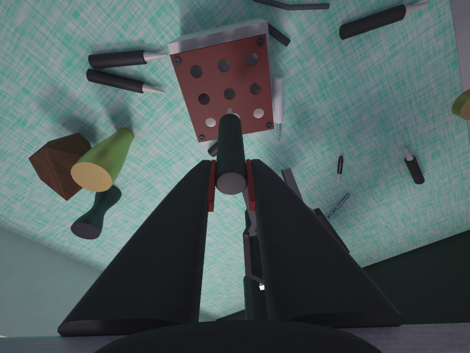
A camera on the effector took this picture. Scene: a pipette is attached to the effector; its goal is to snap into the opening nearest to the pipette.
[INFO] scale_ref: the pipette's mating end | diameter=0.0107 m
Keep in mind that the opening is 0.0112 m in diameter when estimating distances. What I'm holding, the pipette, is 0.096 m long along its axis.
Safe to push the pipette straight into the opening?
Yes. It's lined up and straight, so push it straight in.
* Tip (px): (229, 108)
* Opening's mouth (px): (229, 94)
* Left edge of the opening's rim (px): (223, 94)
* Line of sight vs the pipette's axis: 21 deg
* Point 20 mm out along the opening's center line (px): (229, 101)

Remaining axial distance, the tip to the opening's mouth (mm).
Can't tell exactly at this size: probably 35 to 58 mm. A closer look would settle it.
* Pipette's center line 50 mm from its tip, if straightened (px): (230, 138)
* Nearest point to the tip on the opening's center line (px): (229, 109)
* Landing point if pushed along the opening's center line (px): (229, 93)
